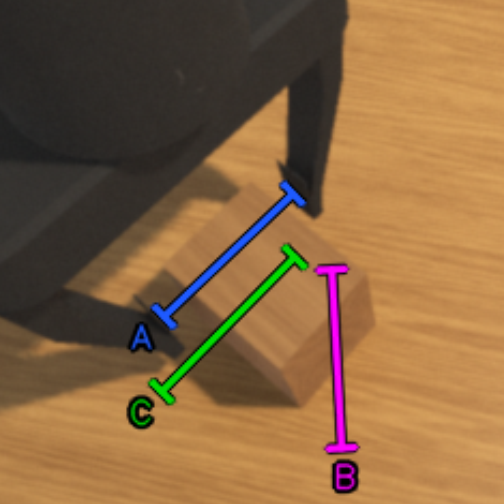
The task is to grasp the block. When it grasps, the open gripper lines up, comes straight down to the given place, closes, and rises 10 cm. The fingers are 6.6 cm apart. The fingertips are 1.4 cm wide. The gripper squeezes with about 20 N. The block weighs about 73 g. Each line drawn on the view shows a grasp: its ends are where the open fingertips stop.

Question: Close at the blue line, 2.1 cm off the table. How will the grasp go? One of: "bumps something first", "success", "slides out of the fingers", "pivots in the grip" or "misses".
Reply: success
